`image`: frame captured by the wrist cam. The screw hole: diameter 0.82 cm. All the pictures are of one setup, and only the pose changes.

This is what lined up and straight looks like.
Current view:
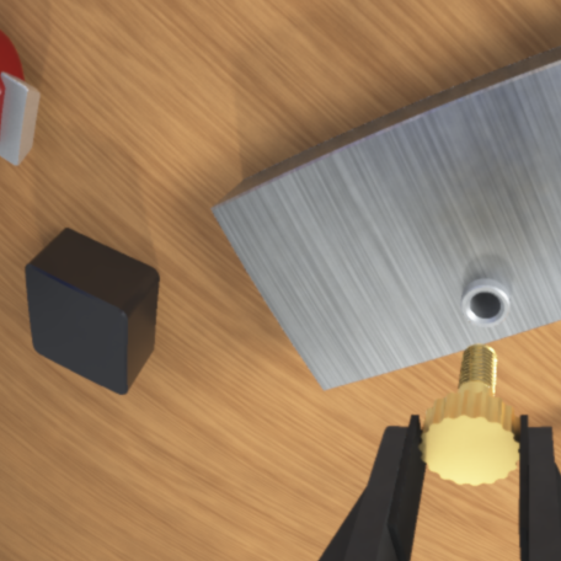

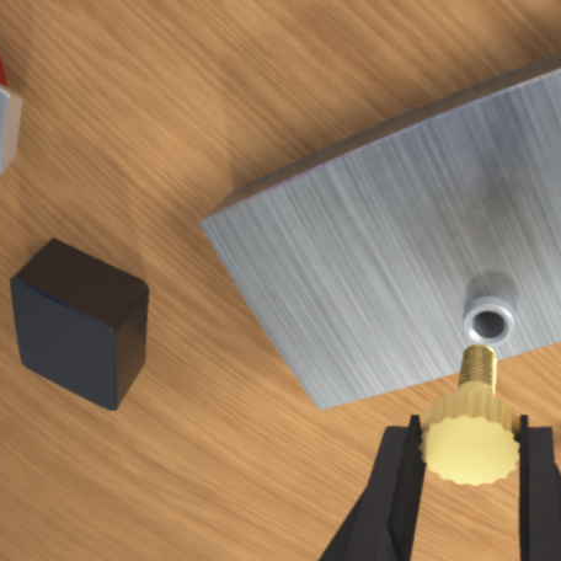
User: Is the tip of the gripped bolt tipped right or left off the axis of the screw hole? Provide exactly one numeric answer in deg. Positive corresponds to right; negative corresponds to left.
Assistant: 0
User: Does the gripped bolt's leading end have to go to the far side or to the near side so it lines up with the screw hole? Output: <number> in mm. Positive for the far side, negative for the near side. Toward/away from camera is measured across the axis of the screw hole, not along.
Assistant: -0.5
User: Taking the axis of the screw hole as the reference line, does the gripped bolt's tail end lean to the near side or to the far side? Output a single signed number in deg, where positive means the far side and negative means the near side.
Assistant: 0
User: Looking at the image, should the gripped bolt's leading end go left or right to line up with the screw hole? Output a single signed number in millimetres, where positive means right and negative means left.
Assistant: +1.3
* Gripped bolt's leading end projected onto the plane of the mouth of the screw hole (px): [482, 328]
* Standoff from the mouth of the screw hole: 11.6 mm

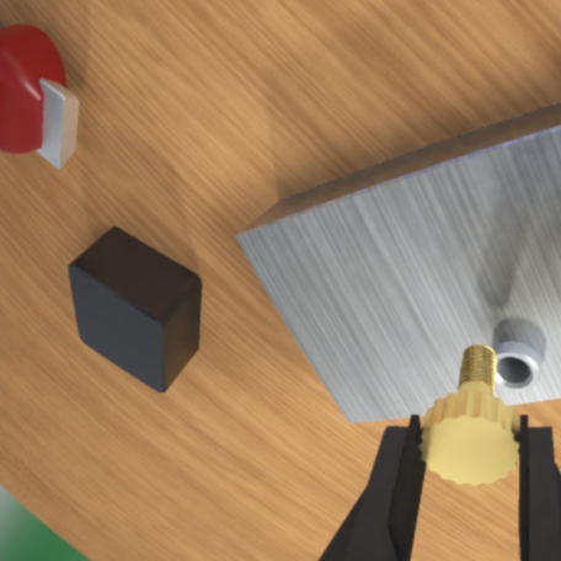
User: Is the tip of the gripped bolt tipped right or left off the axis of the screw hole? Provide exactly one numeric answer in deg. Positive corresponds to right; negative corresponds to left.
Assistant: -10
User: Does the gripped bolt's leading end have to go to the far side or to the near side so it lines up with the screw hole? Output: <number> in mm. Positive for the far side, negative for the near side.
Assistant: +3.5
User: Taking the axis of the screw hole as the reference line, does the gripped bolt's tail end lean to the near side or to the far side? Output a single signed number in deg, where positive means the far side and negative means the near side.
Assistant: -6
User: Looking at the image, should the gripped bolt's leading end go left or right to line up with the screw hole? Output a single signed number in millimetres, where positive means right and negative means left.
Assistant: +8.3
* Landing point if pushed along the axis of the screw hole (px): [482, 349]
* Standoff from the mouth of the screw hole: 2.6 mm

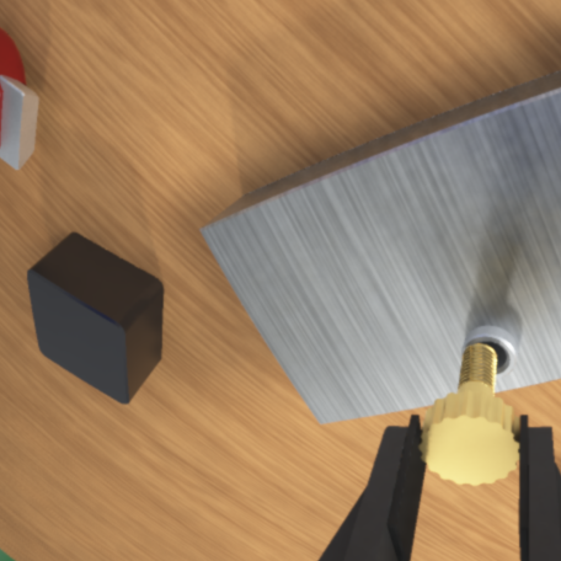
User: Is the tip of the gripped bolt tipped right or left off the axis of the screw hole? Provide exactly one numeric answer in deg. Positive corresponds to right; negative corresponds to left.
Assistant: -6
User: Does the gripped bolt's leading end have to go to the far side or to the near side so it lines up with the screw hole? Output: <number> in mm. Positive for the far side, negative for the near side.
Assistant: +0.1
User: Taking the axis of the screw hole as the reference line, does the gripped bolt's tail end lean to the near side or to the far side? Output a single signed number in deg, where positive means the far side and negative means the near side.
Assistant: -2
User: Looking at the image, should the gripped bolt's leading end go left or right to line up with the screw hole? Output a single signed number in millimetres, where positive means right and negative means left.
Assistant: +2.0
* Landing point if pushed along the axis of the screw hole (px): [480, 355]
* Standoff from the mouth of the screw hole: 0.6 mm
